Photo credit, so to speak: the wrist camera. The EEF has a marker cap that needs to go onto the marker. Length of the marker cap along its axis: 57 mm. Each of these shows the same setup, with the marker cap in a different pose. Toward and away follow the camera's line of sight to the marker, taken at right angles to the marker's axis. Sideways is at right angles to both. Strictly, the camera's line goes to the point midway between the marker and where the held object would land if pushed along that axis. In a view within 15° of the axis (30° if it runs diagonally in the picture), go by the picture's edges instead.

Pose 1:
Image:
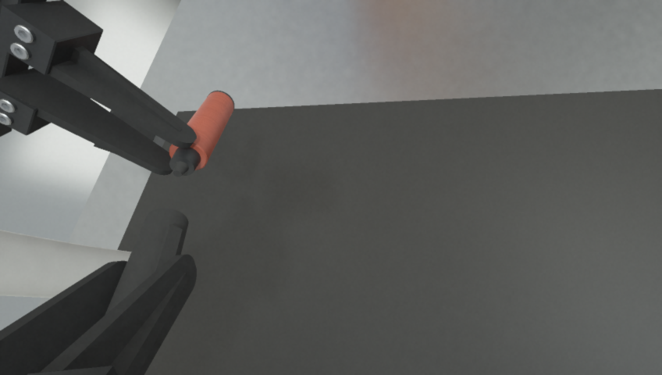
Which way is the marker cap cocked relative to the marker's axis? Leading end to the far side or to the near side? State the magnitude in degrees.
Far side, 6 degrees

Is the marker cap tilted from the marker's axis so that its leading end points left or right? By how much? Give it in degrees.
Left, 7 degrees

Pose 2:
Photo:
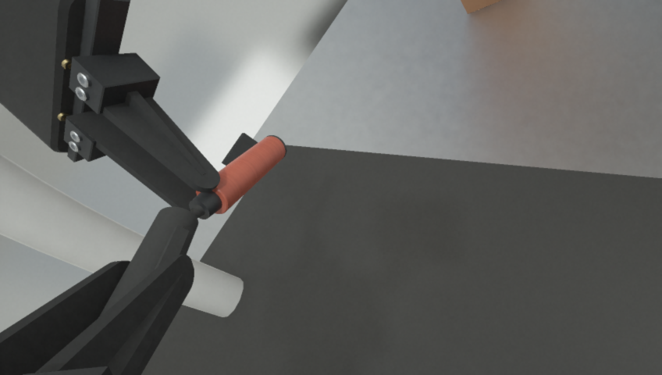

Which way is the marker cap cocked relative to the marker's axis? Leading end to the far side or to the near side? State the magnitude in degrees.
Far side, 11 degrees

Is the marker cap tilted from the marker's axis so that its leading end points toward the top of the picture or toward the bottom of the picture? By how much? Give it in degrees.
Up, 21 degrees

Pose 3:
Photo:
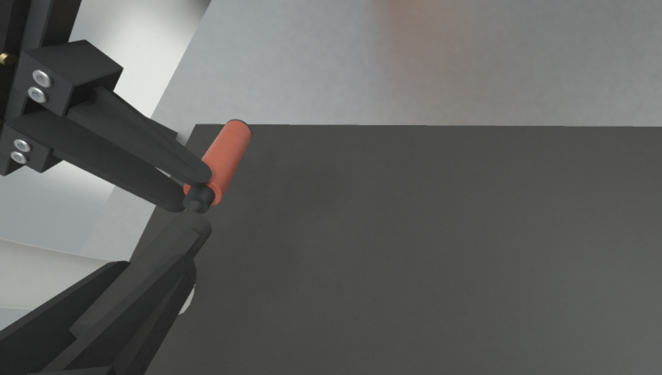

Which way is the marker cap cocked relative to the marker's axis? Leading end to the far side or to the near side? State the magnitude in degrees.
Far side, 2 degrees

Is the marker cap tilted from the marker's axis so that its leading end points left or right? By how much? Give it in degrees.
Right, 9 degrees
